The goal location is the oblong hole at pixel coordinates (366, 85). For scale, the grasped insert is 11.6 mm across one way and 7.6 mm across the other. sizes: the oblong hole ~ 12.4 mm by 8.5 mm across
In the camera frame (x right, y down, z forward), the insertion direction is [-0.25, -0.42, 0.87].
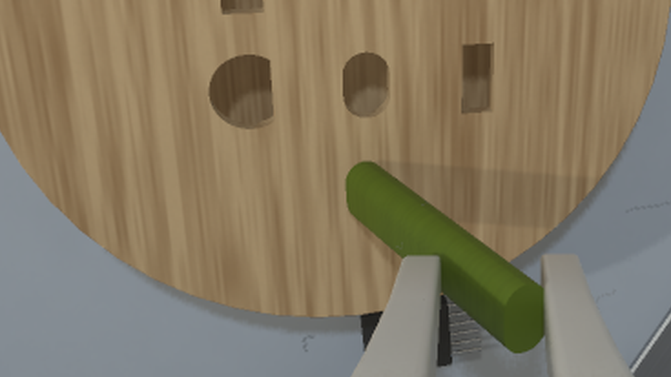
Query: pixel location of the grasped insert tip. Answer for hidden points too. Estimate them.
(365, 189)

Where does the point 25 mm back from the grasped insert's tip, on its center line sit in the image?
(430, 242)

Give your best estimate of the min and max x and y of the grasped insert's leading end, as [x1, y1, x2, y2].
[345, 161, 384, 218]

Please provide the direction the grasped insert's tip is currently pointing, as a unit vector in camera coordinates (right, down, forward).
[-0.54, -0.36, 0.77]

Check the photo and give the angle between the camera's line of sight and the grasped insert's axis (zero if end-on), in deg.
34

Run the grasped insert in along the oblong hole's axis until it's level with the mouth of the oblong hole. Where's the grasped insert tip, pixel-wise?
(364, 186)

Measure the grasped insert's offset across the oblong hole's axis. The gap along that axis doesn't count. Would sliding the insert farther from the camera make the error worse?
Yes

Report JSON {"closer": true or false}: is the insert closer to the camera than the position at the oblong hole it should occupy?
{"closer": false}

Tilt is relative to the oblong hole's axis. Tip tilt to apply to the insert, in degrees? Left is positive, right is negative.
-18°

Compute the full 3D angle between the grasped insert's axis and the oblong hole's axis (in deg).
18

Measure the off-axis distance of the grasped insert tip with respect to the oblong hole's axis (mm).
20.0
